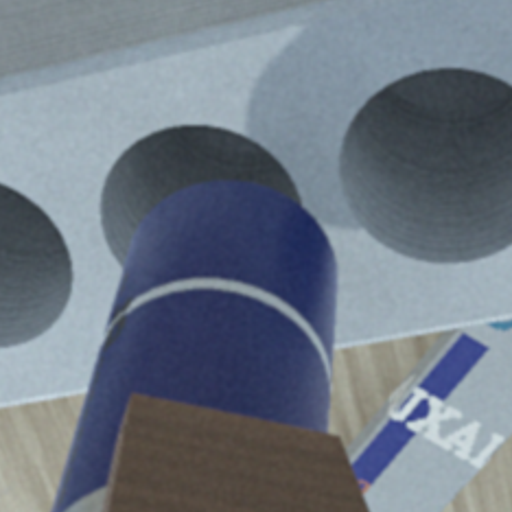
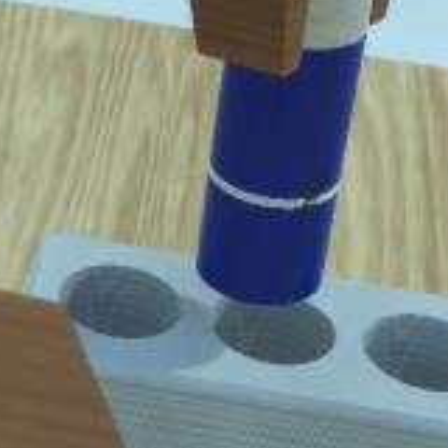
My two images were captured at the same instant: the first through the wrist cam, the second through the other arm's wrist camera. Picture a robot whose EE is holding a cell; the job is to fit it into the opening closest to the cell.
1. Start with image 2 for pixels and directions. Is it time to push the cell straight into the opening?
Not yet. Tilt the cell's rear end 2 deg to the right, pivoting on its tip. Shift the cell 4.1 mm to the right and 2.0 mm toward the viewer. Then push it straight in.
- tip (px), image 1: [232, 273]
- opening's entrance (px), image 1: [201, 219]
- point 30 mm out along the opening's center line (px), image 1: [150, 379]
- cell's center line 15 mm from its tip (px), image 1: [217, 355]
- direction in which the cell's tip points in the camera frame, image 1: [0.11, -0.54, 0.84]
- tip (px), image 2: [258, 271]
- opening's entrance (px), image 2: [272, 326]
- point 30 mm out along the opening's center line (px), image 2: [305, 175]
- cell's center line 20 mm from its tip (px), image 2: [274, 169]
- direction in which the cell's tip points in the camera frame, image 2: [-0.02, 0.84, 0.54]
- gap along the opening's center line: 8.8 mm
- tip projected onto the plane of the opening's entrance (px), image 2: [249, 314]
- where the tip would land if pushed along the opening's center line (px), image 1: [243, 231]
